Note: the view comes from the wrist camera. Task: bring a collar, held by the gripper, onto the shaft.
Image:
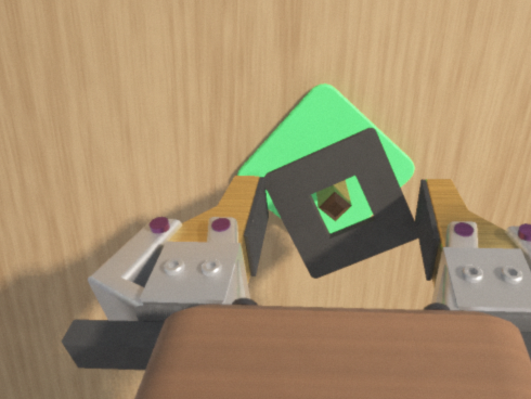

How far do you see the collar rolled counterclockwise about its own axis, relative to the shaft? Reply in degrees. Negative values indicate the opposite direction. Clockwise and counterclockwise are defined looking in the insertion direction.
-22

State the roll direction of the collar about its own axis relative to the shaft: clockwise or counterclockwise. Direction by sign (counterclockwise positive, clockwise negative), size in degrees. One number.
-22

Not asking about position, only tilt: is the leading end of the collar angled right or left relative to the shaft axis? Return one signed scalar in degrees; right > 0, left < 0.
4

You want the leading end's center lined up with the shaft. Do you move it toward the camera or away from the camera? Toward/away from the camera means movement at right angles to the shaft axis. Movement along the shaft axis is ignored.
away

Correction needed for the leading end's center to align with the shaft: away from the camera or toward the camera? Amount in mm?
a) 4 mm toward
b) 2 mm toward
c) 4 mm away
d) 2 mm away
c

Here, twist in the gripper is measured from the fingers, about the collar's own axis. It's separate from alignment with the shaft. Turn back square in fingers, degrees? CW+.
+25°

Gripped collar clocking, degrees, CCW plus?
+25°

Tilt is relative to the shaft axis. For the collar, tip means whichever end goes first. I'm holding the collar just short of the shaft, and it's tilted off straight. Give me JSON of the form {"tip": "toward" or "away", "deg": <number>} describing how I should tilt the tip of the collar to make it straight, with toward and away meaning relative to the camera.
{"tip": "toward", "deg": 9}

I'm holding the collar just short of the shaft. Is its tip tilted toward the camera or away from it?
Away from the camera.

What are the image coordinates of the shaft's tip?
(335,209)

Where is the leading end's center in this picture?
(342,203)

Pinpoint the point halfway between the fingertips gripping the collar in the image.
(341,197)

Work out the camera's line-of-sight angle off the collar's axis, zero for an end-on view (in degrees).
19

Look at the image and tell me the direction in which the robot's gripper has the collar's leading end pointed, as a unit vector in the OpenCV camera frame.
[0.04, -0.29, 0.96]

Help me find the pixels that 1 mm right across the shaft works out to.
3.2

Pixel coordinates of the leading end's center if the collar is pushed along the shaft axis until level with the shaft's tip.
(340,195)
